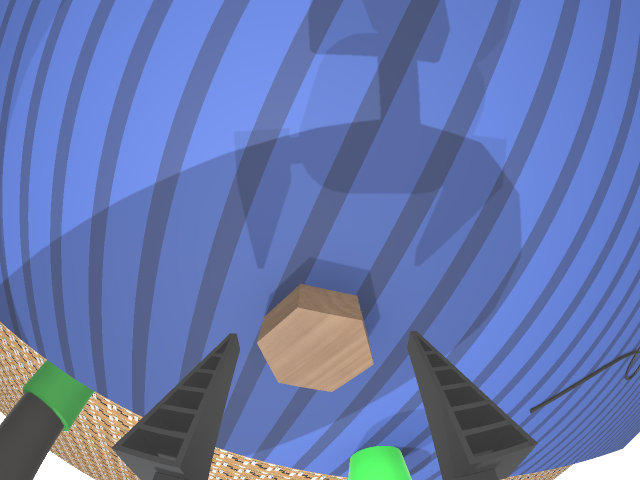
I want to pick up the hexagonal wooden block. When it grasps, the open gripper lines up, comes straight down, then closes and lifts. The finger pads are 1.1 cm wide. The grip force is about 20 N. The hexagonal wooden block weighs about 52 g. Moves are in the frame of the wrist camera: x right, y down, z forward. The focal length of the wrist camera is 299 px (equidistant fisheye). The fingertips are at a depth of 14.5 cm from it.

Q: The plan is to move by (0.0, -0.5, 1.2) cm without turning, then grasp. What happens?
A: The fingers miss it, and close on air.

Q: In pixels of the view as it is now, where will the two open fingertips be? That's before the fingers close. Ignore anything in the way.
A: (243, 326) and (402, 324)

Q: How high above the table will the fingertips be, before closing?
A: 2.8 cm
